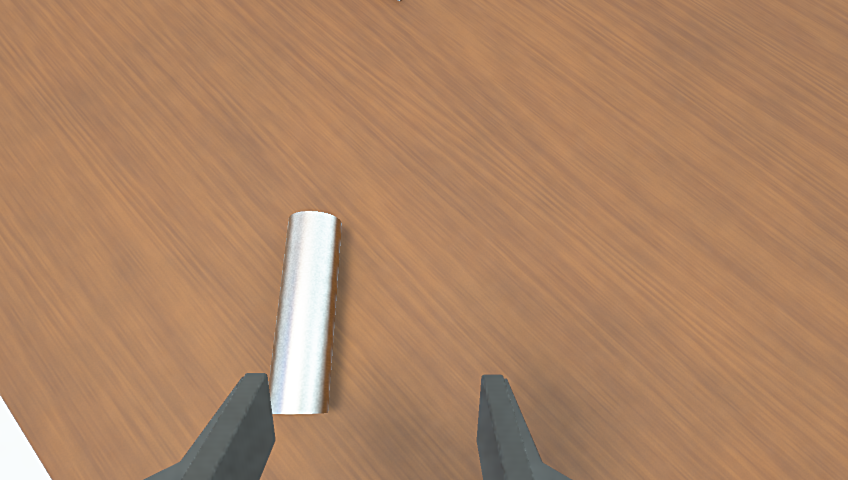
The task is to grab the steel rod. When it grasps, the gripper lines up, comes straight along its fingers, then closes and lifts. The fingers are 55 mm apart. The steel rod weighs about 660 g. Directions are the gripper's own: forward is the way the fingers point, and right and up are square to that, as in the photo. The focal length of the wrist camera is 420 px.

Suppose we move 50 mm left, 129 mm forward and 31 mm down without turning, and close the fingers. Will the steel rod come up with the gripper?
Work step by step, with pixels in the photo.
Open fingertips: (263, 291) and (359, 292)
Their height above the table: 14 mm
Way in: clear.
The fingers overlap it by 31 mm from their tips.
Width at the pads: 31 mm
Once gripped, the pads press on it head-on.
Weight: about 660 g
Center of mass: (307, 309)
The pads can hold that.
Answer: Yes

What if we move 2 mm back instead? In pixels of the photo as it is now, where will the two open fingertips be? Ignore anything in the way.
(269, 413) and (479, 414)

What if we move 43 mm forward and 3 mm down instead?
(311, 331) and (461, 332)

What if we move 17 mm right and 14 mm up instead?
(332, 364) and (545, 366)
